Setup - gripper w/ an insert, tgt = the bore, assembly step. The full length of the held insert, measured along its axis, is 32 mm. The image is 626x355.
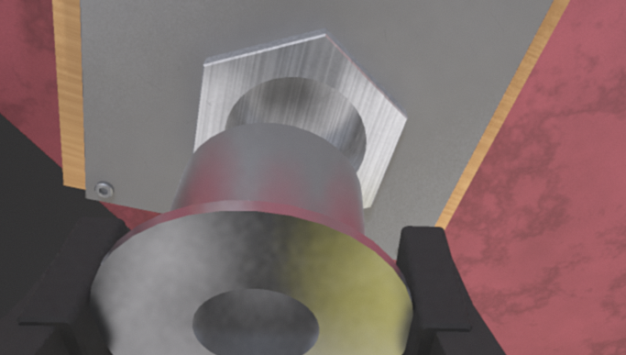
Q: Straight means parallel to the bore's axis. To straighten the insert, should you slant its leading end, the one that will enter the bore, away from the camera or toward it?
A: away
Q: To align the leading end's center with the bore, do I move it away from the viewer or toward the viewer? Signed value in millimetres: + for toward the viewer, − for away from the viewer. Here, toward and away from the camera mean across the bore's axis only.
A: -7.2
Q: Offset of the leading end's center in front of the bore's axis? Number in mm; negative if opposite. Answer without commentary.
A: 7.2
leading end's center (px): [272, 200]
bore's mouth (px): [296, 144]
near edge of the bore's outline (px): [304, 77]
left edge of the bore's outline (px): [224, 134]
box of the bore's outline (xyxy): [224, 77, 366, 200]
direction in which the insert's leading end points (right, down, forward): [-0.03, -0.66, 0.75]
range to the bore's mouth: 13.6 cm
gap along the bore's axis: 34.9 mm
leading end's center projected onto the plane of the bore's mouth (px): [284, 117]
